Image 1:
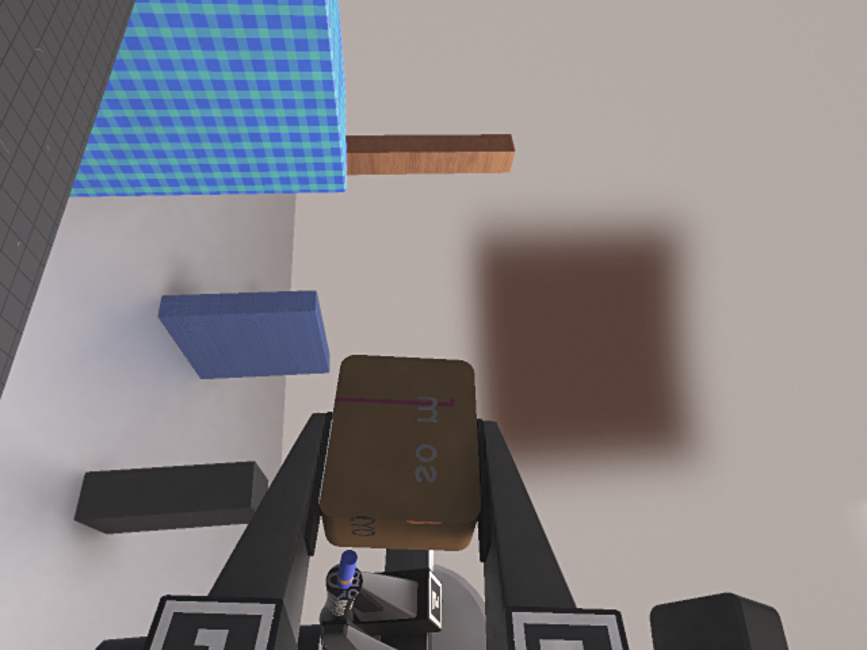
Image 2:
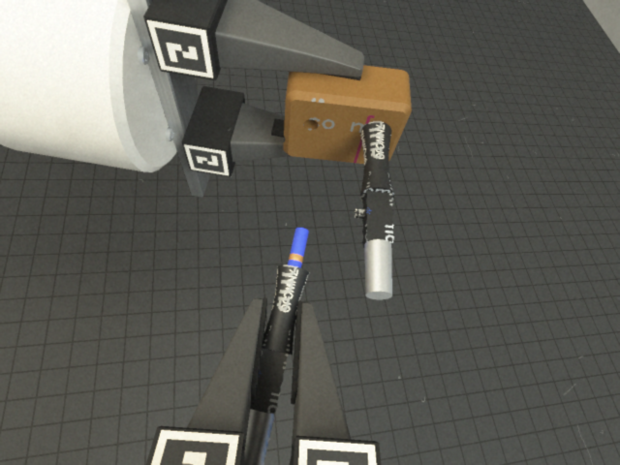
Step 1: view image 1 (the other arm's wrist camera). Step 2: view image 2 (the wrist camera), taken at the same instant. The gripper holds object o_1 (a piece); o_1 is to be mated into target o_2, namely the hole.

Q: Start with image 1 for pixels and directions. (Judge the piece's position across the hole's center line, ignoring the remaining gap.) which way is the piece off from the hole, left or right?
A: left
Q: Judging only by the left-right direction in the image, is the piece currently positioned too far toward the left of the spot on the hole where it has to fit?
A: Yes
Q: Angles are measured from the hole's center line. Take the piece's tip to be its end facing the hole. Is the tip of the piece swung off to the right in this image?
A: Yes.
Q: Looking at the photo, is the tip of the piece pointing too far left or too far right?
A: It's pointing too far right.
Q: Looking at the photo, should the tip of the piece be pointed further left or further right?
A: It should be pointed further left.
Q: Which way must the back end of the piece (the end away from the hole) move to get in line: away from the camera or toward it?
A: Away from the camera
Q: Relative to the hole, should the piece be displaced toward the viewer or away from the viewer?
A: Toward the viewer
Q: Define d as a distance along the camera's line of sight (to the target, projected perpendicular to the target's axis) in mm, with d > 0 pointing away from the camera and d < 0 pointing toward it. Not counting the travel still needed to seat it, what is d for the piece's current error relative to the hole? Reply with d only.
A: 2
